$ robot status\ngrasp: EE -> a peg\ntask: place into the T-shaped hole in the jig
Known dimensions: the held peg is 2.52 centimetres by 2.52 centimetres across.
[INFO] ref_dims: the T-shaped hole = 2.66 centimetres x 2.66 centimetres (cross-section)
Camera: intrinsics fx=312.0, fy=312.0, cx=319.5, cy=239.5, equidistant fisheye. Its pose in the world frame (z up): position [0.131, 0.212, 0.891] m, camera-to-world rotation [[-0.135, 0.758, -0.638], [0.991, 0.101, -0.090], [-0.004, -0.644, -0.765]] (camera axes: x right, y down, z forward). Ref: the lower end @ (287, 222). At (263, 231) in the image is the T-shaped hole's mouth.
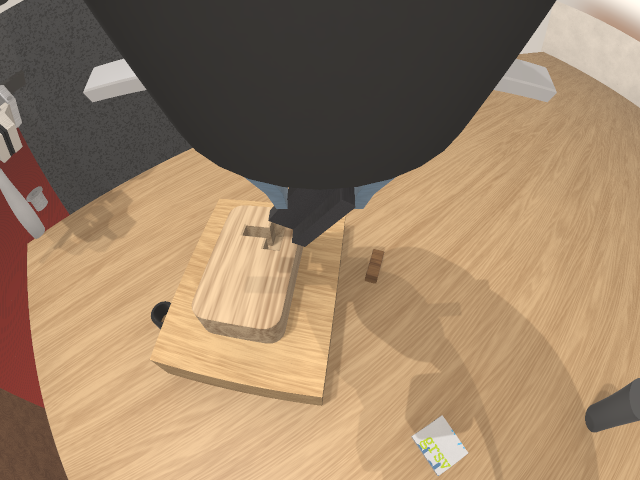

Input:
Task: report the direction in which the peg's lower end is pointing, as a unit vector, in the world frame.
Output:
[-0.11, -0.55, -0.83]
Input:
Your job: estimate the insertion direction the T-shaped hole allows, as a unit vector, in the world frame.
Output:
[0.00, 0.00, -1.00]
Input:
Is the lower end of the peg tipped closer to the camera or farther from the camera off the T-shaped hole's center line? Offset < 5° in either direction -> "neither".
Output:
Farther
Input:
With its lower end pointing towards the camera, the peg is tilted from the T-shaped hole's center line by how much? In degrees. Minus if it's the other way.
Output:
-19
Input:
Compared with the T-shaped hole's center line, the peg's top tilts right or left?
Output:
Right
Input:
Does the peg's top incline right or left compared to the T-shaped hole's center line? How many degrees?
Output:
Right, 28°
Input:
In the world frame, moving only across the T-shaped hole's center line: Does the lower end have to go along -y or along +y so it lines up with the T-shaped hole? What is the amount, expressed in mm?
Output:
-y, 17.8 mm
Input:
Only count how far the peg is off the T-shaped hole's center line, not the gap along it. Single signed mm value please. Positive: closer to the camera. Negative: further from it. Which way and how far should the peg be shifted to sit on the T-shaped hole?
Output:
-8.5
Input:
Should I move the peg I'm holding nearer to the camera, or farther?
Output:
I should move it farther.
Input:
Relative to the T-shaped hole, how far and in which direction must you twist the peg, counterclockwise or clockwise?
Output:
Twist it 8° clockwise.
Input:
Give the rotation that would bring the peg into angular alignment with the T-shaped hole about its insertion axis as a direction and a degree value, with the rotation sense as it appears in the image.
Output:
clockwise 8 deg
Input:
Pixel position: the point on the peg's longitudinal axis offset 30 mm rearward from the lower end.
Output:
(313, 197)
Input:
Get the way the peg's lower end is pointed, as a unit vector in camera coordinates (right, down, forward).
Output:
[-0.52, 0.40, 0.75]
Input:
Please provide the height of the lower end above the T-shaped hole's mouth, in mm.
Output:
12.9 mm
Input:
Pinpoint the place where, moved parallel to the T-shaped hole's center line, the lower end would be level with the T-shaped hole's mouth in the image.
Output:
(289, 237)
